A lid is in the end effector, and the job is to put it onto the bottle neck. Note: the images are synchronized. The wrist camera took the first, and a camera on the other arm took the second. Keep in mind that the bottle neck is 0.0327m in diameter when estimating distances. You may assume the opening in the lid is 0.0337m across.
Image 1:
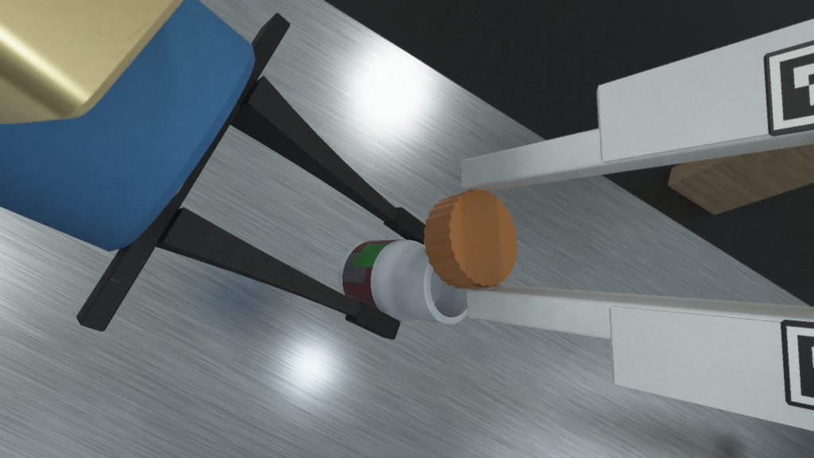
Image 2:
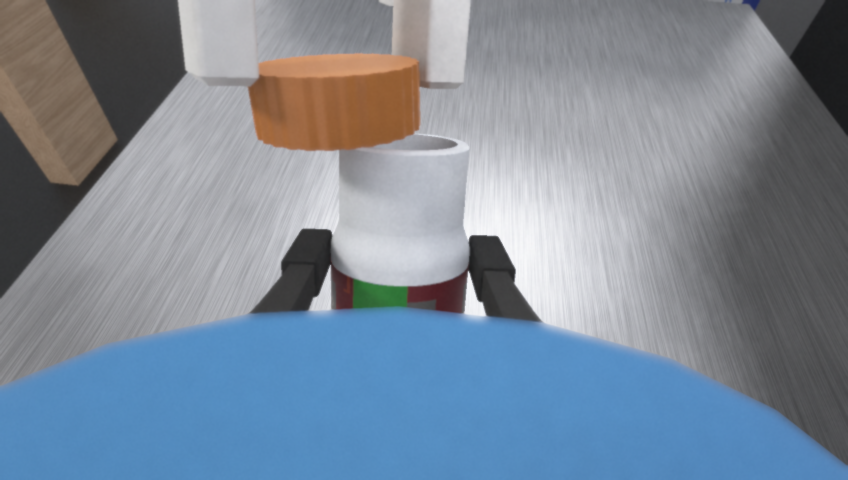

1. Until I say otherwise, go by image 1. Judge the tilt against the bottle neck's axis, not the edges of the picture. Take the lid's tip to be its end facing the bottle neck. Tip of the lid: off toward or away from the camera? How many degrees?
Away, 5°

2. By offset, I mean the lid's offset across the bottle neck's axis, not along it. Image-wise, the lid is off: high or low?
High

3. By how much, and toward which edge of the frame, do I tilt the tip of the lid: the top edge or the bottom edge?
7° toward the top edge
